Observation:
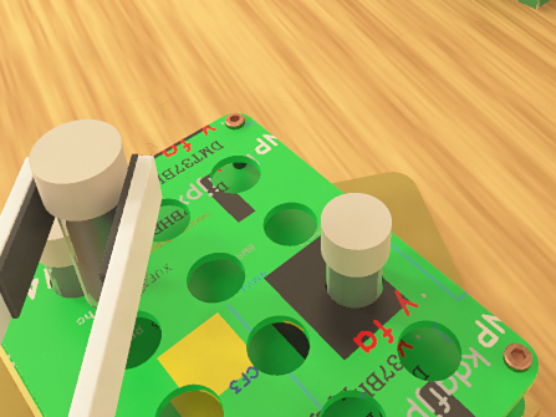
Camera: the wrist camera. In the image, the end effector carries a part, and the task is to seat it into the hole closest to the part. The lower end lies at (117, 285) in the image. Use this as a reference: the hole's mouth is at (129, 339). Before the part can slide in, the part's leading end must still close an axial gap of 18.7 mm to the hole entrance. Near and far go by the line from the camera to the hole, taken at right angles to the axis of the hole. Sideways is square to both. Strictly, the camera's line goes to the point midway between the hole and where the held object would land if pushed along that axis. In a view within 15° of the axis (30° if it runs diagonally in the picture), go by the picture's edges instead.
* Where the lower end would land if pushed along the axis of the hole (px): (131, 331)
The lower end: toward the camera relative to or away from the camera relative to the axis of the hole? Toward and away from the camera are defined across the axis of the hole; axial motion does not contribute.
Away
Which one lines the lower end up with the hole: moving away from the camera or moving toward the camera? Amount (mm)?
Toward, 1.9 mm
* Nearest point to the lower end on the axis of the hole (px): (115, 293)
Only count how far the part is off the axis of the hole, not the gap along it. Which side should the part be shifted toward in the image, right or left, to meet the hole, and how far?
Left, 0.9 mm
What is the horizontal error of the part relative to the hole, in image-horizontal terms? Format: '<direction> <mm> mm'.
right 0.9 mm
